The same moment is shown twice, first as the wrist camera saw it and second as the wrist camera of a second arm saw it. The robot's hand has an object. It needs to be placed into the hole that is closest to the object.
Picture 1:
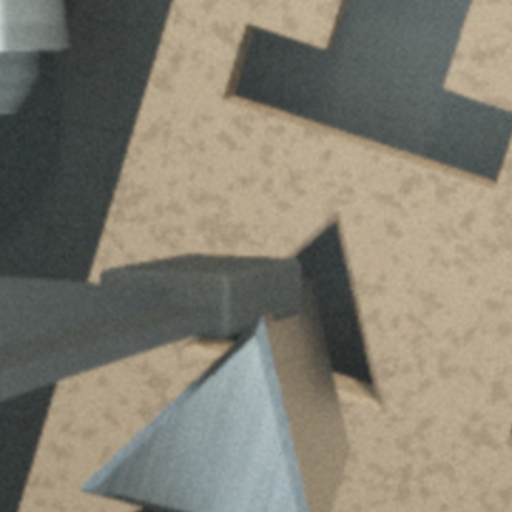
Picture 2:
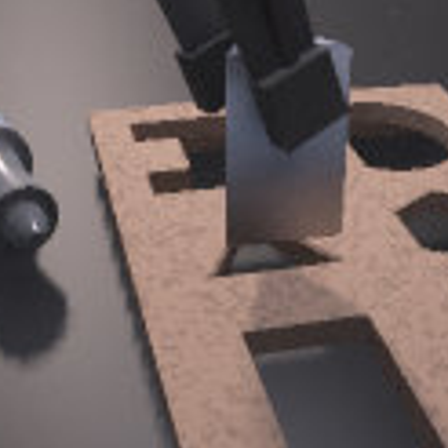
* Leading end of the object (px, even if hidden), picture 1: [279, 372]
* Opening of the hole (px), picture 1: [301, 324]
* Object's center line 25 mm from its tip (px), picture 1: [253, 407]
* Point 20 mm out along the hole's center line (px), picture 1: [276, 362]
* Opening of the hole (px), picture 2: [266, 247]
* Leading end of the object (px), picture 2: [274, 230]
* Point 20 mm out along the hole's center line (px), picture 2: [270, 182]
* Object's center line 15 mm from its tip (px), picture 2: [275, 175]
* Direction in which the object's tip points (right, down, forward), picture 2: [0.02, 0.91, 0.42]
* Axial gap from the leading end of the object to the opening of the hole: 9 mm
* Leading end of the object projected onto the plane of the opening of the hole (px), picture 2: [272, 259]
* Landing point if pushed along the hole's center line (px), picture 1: [290, 354]
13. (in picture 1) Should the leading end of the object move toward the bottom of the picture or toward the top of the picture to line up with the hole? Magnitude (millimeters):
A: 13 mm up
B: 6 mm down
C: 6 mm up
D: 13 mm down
C
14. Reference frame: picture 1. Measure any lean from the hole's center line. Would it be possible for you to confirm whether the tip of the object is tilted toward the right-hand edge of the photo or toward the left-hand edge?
It is tilted toward the left-hand edge.
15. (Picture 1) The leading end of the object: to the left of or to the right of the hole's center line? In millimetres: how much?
2 mm left
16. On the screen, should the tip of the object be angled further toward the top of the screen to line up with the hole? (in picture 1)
Yes
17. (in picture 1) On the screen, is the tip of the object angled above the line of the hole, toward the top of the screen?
No
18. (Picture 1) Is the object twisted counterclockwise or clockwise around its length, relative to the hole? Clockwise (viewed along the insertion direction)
Counterclockwise
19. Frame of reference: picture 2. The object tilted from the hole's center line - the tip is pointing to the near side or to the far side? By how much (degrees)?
9° to the near side
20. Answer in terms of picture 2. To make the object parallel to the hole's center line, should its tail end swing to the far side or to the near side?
Near side
